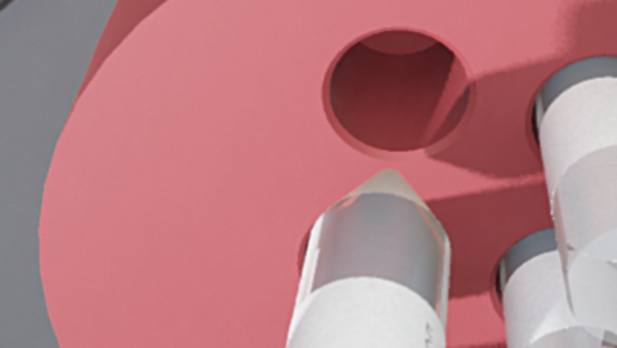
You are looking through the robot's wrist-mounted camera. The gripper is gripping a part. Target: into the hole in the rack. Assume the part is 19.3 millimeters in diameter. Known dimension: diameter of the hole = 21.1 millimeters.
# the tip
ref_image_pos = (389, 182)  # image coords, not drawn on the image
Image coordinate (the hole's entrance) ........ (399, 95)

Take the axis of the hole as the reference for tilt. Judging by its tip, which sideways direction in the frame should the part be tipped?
Left
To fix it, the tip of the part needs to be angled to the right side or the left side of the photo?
It needs to be angled to the left side.
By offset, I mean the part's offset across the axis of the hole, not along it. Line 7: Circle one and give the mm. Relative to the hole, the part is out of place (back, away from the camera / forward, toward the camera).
Back, away from the camera, 10 mm
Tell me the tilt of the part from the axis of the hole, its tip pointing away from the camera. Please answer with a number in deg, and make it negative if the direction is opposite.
1
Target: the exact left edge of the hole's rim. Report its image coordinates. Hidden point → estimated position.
(328, 95)
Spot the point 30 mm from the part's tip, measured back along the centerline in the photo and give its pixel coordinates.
(371, 310)
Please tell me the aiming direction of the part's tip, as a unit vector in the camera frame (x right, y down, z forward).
[0.07, -0.42, 0.90]
